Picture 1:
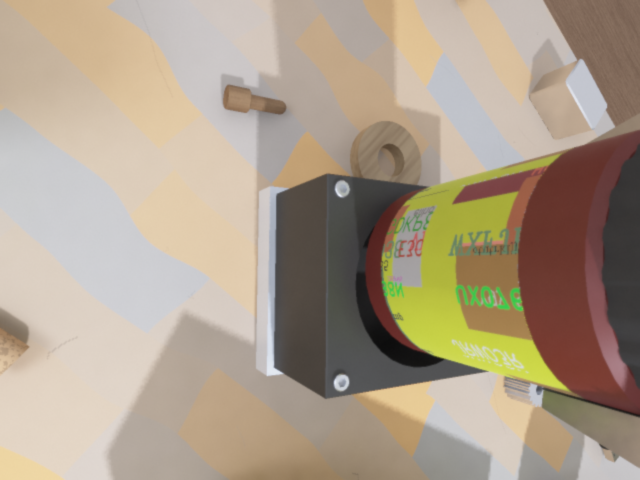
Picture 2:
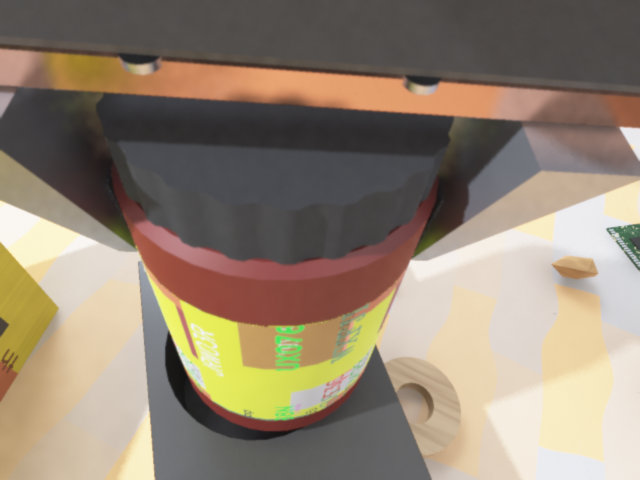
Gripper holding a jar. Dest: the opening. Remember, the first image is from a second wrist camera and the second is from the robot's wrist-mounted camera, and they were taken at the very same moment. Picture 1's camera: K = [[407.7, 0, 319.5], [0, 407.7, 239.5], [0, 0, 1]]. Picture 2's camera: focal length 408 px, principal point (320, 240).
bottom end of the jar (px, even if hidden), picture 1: (432, 269)
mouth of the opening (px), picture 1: (424, 283)
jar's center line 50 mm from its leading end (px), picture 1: (544, 270)
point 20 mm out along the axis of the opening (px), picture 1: (462, 286)
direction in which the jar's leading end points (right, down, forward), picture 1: [-0.42, 0.06, 0.91]
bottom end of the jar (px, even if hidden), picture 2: (278, 336)
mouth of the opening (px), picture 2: (261, 339)
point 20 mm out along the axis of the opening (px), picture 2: (260, 315)
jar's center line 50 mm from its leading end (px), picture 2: (279, 249)
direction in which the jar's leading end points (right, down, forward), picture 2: [-0.09, 0.65, 0.76]
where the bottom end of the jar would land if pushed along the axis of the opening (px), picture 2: (277, 339)
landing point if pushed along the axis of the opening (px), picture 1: (427, 269)

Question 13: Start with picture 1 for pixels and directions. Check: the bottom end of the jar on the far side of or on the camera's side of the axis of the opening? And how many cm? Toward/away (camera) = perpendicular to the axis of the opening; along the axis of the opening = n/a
far side, 0.1 cm

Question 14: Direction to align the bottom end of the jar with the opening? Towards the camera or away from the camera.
towards

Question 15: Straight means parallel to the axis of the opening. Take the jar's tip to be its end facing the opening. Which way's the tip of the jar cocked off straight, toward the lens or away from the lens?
Away

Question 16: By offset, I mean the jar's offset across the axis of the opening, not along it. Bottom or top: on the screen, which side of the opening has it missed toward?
top
